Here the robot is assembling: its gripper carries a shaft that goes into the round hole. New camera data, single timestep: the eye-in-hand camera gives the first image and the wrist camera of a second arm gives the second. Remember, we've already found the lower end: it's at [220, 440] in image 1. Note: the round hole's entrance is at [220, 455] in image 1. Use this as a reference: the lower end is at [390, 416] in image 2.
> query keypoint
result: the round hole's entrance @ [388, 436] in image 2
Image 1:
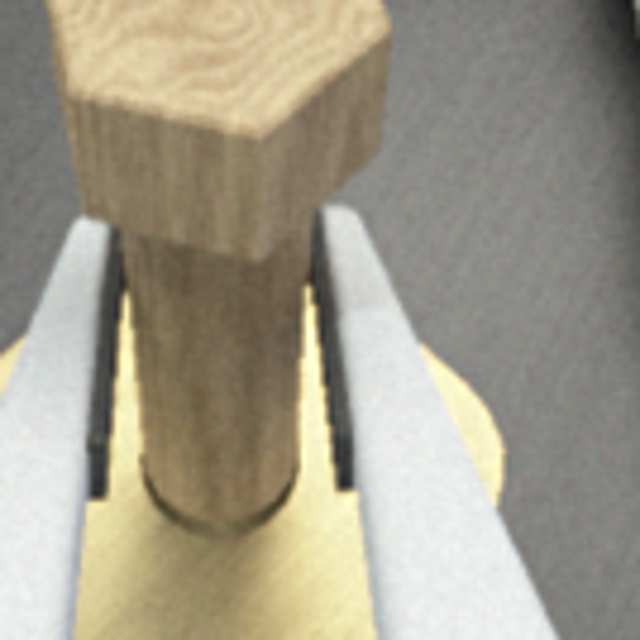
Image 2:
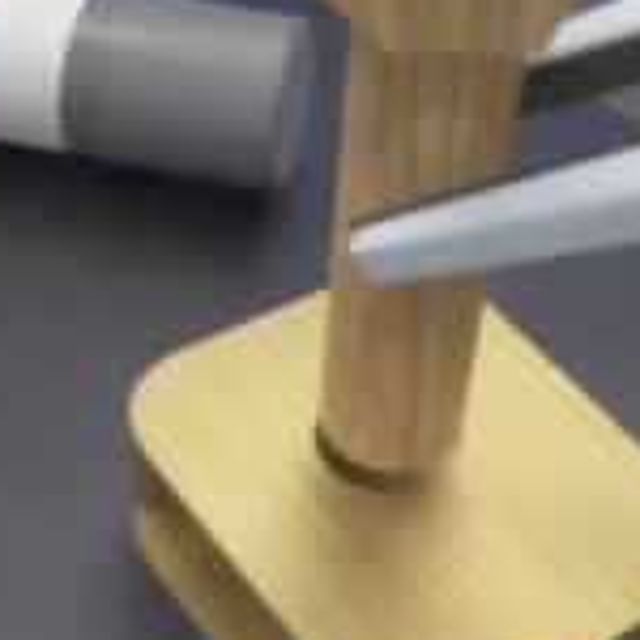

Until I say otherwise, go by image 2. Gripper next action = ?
It's lined up and straight, so slide it straight in.
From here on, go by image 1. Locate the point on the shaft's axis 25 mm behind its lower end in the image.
[218, 318]
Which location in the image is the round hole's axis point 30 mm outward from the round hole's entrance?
[218, 309]
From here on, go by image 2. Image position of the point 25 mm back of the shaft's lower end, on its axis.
[412, 249]
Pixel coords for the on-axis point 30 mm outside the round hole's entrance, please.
[413, 237]
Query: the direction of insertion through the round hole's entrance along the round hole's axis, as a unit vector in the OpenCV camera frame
[-0.07, 0.74, 0.67]
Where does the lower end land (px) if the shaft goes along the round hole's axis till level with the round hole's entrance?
[388, 436]
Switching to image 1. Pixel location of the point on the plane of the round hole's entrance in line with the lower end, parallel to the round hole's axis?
[220, 455]
